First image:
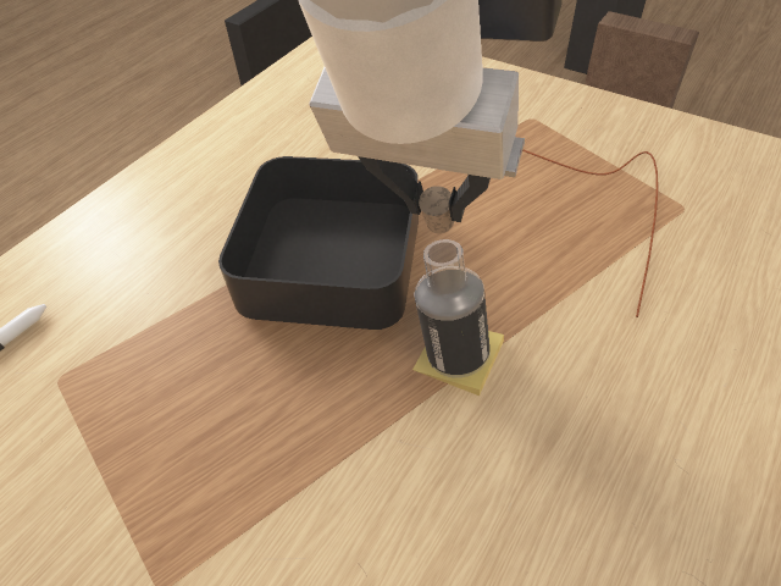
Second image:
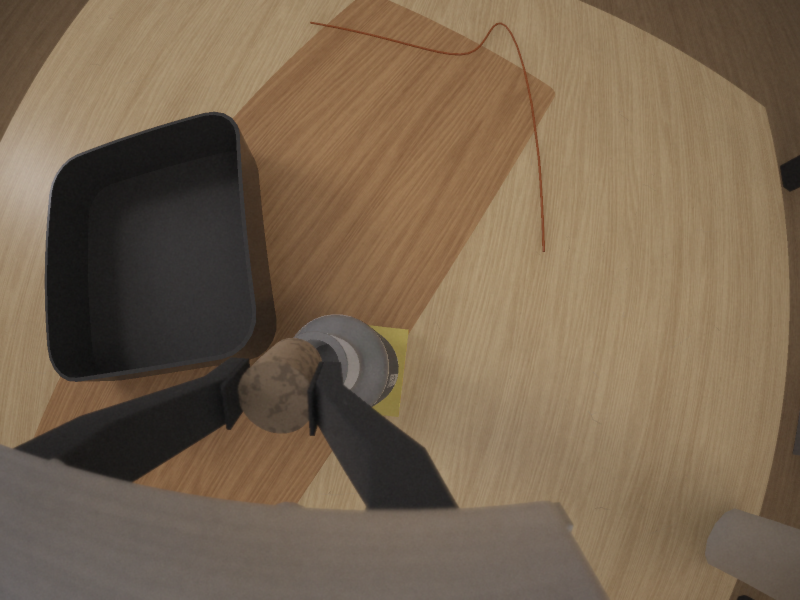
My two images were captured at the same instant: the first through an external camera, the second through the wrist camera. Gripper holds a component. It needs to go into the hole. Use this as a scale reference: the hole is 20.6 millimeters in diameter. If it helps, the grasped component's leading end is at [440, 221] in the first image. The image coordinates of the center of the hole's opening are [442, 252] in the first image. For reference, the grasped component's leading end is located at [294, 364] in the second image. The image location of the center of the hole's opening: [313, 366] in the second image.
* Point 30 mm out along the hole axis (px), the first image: [437, 218]
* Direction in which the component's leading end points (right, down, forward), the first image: [0.18, 0.37, 0.91]
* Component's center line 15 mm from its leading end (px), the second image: [284, 382]
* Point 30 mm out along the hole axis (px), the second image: [288, 364]
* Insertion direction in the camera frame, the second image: [0.07, 0.19, 0.98]
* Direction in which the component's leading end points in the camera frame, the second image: [-0.04, -0.17, 0.98]
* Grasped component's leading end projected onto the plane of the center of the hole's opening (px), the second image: [317, 366]
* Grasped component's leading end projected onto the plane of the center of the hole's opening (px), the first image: [445, 252]
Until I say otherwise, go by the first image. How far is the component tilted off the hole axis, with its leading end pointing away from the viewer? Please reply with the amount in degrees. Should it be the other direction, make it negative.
22
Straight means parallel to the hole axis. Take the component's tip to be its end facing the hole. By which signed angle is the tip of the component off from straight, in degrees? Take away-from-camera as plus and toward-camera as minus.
+22°
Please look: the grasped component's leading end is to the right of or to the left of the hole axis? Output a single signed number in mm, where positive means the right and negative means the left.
1.5
